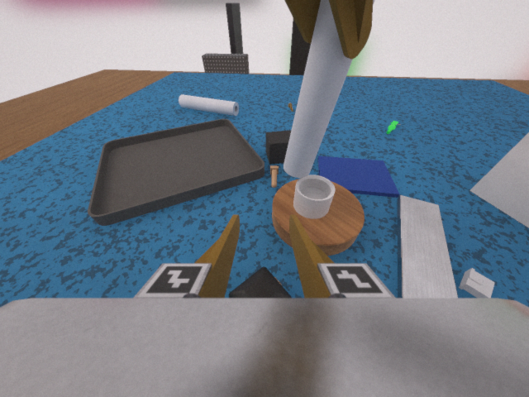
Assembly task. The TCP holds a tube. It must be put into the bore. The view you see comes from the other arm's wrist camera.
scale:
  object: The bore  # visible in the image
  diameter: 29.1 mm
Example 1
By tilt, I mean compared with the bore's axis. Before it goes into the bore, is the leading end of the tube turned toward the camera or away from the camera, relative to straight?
away
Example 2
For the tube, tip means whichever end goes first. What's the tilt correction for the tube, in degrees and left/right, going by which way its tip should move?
7° right
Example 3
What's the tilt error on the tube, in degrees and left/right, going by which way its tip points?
7° left
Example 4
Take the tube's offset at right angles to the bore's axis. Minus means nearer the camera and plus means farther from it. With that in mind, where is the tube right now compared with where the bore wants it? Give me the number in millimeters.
+13.6 mm
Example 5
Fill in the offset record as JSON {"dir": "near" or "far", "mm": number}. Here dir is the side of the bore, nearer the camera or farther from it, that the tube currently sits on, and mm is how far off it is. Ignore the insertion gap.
{"dir": "far", "mm": 13.6}
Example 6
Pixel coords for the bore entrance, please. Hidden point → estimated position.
(315, 186)
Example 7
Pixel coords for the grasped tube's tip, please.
(296, 168)
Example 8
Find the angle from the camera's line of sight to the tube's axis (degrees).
51
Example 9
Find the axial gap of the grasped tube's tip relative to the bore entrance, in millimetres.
7.9
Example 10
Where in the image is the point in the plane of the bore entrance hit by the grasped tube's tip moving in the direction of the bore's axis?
(295, 174)
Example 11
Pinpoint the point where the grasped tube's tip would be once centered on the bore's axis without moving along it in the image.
(316, 180)
